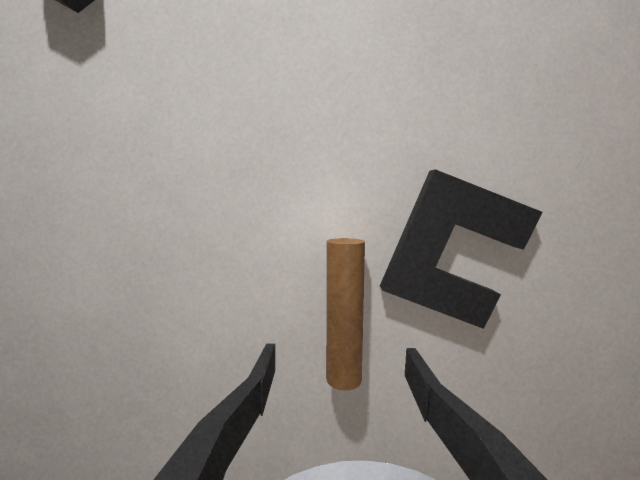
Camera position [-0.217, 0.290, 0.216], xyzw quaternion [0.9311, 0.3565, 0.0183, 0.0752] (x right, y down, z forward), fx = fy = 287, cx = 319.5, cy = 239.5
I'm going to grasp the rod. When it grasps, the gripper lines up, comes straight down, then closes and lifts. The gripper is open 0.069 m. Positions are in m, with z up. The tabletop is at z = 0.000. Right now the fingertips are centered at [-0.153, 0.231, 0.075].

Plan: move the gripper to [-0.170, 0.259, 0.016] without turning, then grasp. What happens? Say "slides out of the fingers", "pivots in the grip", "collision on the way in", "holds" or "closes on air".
holds

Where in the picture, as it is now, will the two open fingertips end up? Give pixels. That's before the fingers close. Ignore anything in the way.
[297, 270] and [393, 273]
